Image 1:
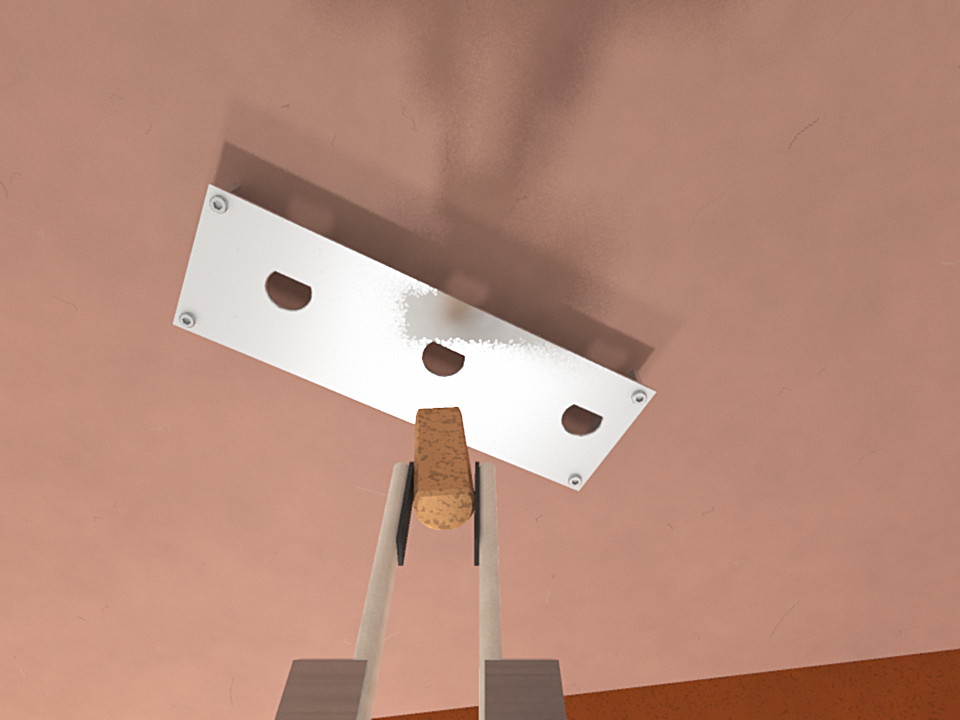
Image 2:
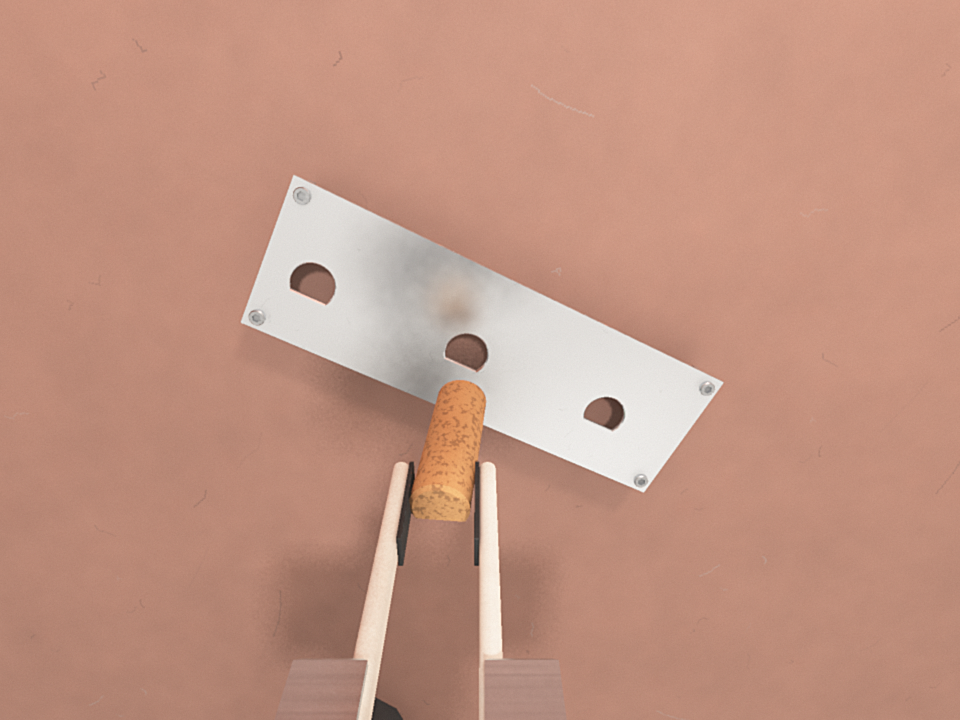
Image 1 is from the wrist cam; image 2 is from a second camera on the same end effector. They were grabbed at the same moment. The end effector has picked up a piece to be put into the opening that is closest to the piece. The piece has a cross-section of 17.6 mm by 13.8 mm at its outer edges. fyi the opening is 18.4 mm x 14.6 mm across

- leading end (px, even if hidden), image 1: (438, 417)
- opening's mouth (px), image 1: (443, 358)
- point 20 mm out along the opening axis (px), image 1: (439, 383)
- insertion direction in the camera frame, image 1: [0.03, -0.50, 0.87]
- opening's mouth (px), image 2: (466, 354)
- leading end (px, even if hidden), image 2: (462, 398)
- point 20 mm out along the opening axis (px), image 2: (466, 374)
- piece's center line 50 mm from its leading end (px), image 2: (441, 499)
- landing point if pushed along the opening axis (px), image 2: (462, 352)
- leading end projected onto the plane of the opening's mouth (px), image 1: (447, 360)

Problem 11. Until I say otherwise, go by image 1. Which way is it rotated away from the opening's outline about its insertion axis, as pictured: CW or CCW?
CCW

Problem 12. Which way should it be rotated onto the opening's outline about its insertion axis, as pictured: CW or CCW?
CW

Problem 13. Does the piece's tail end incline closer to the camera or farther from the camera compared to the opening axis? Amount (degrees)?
closer, 9.2°

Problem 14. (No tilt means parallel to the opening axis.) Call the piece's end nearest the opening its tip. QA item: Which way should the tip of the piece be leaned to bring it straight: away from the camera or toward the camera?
The tip should be leaned 9.2° toward the camera.

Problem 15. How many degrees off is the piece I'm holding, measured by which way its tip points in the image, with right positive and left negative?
-5.7°

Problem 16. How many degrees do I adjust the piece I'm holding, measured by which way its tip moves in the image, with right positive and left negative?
5.7°

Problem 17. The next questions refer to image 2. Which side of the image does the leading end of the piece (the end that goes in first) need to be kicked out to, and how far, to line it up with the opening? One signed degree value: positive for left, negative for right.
7.1°

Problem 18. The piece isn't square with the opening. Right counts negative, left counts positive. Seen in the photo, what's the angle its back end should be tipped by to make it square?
-7.1°
